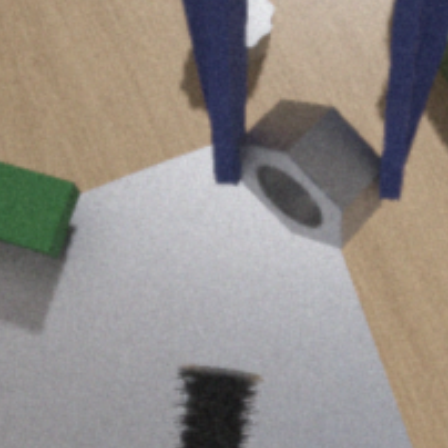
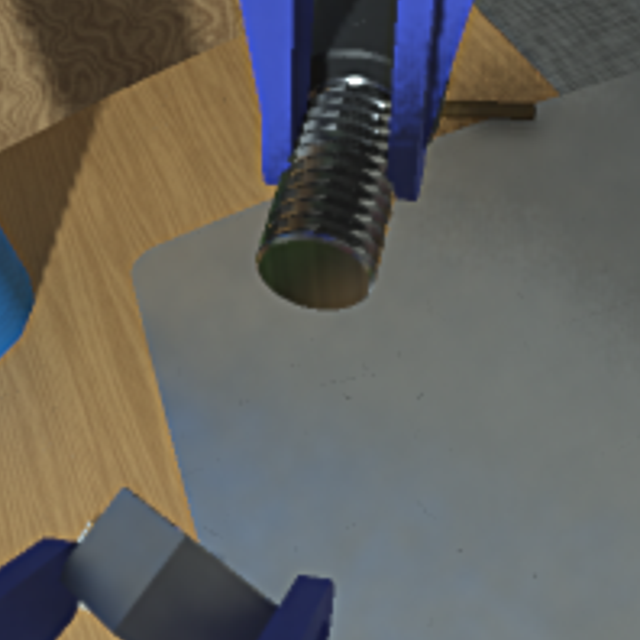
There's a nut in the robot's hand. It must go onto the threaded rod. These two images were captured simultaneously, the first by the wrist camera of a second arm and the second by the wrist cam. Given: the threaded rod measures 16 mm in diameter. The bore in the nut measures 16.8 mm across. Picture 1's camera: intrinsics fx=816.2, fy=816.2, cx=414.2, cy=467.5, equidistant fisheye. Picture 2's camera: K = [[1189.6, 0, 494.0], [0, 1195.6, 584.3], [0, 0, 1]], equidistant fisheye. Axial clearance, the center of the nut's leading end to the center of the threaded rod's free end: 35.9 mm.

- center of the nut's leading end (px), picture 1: (288, 197)
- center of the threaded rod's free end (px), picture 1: (220, 371)
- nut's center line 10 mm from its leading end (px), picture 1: (321, 163)
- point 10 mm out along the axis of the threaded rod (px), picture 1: (229, 315)
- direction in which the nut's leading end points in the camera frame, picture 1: [-0.58, 0.78, -0.24]
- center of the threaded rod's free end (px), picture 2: (314, 276)
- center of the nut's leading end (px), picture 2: (219, 560)
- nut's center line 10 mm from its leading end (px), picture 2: (169, 625)
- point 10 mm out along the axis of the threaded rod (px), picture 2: (297, 340)
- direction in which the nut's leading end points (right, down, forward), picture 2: [0.60, -0.79, 0.13]
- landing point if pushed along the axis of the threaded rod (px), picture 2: (280, 317)
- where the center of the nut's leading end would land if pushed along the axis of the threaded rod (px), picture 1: (260, 381)
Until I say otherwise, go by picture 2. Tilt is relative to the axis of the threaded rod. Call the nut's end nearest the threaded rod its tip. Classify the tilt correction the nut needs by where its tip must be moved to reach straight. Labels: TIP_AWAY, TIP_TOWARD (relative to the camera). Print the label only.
TIP_AWAY
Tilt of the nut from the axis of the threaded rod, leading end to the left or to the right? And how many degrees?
right, 25°
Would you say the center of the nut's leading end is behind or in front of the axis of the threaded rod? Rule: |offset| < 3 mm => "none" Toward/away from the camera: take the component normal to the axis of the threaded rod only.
behind
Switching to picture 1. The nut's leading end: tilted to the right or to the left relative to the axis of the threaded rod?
left
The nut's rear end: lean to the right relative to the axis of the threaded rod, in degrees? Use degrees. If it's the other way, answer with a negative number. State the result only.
31
